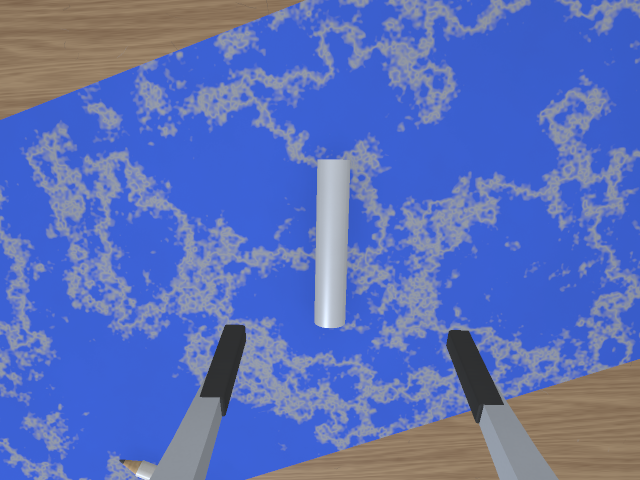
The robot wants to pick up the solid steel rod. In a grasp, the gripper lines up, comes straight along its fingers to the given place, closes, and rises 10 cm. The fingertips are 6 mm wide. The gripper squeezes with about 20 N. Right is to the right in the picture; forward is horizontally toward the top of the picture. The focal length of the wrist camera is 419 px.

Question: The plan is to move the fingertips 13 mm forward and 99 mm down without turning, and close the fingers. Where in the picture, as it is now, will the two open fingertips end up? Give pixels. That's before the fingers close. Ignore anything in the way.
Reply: (273, 252) and (403, 255)

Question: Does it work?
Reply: Yes.

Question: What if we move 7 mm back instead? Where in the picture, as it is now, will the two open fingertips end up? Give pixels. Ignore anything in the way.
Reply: (246, 348) and (446, 353)

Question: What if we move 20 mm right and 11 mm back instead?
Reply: (294, 357) and (494, 362)
